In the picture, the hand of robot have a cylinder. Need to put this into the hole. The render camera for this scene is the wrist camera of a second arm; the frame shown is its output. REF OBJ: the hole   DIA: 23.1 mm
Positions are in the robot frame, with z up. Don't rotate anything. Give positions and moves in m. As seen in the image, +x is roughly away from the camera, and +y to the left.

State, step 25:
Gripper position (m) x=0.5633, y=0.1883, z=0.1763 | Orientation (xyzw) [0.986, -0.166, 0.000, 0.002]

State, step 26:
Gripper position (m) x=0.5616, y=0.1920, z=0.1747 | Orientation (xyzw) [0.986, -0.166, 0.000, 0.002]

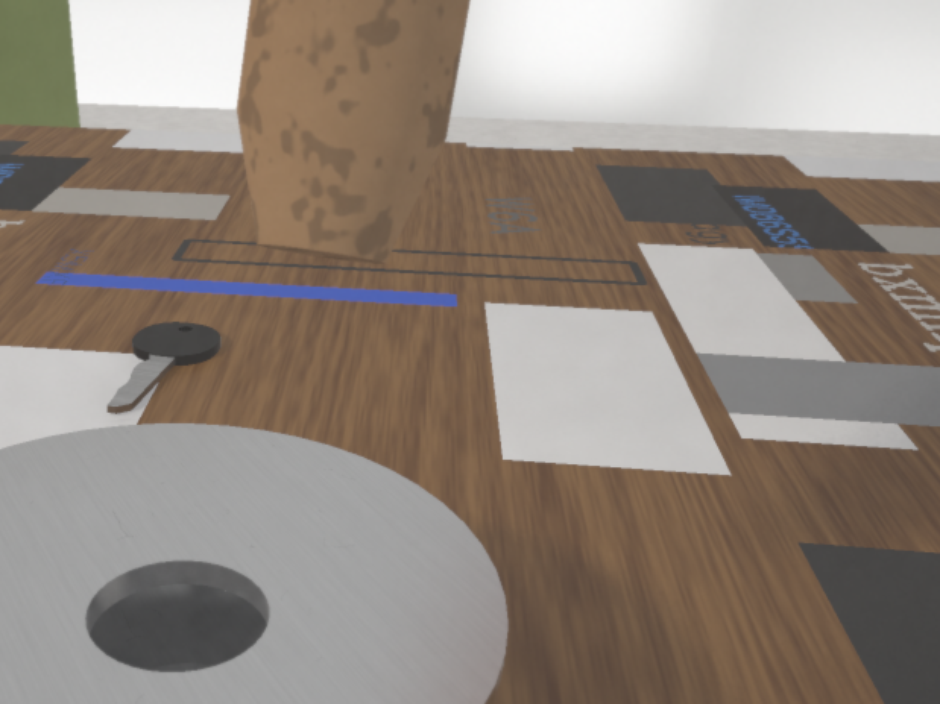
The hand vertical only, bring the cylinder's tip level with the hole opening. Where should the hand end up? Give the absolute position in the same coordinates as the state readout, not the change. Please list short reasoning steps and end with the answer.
Now at x=0.5616, y=0.1920, z=0.1747
Move by x=0.0000, y=0.0000, z=-0.0429
x: 0.5616 + 0.0000 = 0.5616
y: 0.1920 + 0.0000 = 0.1920
z: 0.1747 - 0.0429 = 0.1318
So: x=0.5616, y=0.1920, z=0.1318

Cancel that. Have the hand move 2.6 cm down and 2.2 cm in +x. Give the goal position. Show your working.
Now at x=0.5616, y=0.1920, z=0.1747
Move by x=0.0220, y=0.0000, z=-0.0260
x: 0.5616 + 0.0220 = 0.5836
y: 0.1920 + 0.0000 = 0.1920
z: 0.1747 - 0.0260 = 0.1487
So: x=0.5836, y=0.1920, z=0.1487

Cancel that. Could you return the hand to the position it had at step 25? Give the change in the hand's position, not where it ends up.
x=0.0017, y=-0.0037, z=0.0016
